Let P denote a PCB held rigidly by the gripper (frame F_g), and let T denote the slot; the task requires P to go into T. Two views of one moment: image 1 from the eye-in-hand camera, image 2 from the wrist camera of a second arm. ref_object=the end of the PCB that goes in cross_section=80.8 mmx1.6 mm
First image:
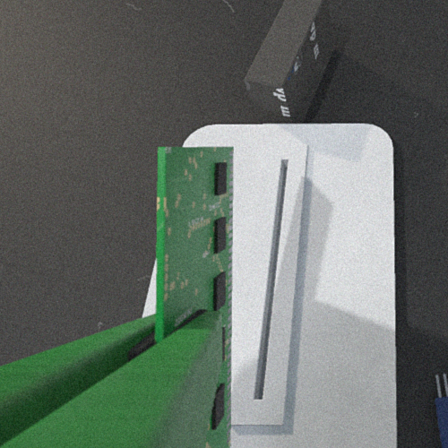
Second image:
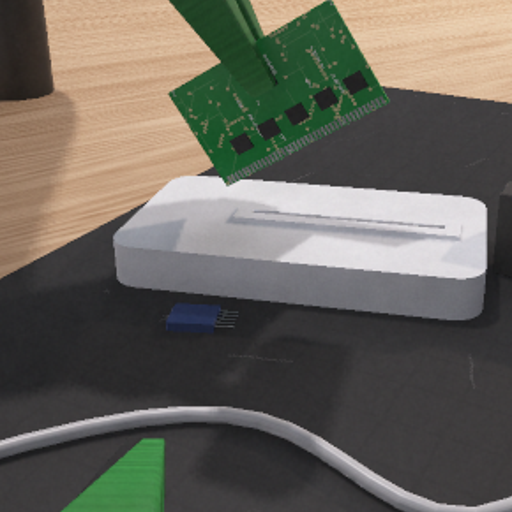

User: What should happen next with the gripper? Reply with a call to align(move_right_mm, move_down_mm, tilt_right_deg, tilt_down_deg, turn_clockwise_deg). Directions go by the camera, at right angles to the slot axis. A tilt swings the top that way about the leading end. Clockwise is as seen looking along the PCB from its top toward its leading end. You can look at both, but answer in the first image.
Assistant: align(4.7, -18.8, 0, -31, 0)

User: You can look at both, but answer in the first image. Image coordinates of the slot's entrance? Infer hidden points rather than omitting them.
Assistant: [273, 264]

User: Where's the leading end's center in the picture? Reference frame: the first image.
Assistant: [229, 294]

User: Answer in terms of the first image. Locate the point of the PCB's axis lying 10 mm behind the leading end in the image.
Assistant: [218, 305]

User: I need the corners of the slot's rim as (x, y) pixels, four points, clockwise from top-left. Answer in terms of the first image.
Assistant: [281, 161], [288, 161], [262, 395], [254, 395]

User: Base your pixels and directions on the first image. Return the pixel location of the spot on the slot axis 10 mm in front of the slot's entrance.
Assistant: [267, 253]

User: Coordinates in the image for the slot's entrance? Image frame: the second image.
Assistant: [346, 218]

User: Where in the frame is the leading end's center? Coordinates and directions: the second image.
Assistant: [305, 145]

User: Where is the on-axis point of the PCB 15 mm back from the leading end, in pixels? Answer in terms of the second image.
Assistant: [287, 115]

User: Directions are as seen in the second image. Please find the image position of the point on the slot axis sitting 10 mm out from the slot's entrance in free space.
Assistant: [347, 196]

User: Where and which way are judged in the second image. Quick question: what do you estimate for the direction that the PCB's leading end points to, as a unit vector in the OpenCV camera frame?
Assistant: [0.50, 0.84, 0.22]

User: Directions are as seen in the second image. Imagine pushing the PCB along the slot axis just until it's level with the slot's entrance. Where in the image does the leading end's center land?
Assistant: [305, 210]

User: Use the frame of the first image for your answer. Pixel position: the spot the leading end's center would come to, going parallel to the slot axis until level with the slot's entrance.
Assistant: [252, 322]
